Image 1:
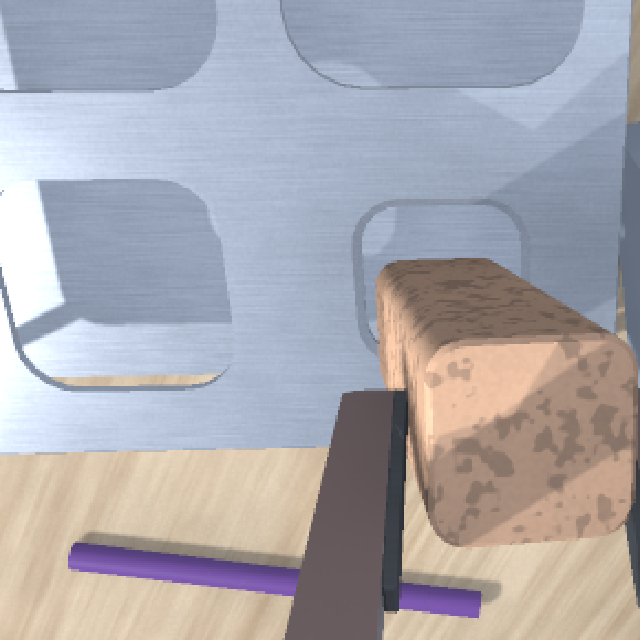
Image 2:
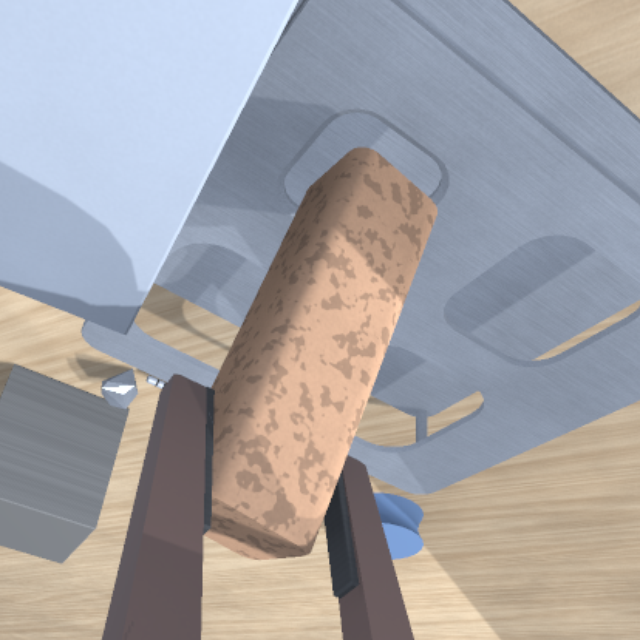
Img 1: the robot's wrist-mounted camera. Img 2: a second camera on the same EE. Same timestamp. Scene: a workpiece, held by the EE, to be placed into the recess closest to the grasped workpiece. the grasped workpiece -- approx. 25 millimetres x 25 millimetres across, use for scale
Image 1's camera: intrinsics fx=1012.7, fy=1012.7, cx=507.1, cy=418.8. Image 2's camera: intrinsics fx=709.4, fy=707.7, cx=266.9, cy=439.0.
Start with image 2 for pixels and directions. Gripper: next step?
Swing the workpiece's tail end 14° right and 5° toward the camera, pivoting on its tip. Move the workpiece 3 mm left and 4 mm away from the camera. Then push it straight in.

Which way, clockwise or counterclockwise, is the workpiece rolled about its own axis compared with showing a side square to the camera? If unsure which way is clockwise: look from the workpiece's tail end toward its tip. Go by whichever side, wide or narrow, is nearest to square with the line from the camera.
clockwise
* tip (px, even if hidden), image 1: (441, 323)
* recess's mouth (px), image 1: (442, 285)
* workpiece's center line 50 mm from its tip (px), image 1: (484, 378)
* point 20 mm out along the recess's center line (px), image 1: (440, 322)
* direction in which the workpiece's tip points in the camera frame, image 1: [-0.19, -0.25, 0.95]
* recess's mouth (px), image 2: (360, 187)
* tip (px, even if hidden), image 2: (370, 201)
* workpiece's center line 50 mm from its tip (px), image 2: (296, 375)
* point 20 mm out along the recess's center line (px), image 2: (354, 245)
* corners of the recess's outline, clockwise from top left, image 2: (349, 102), (456, 179), (368, 256), (270, 195)
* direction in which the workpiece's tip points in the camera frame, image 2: [0.36, -0.84, 0.40]
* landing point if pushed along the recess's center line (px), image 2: (372, 175)
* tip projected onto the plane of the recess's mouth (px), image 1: (442, 306)
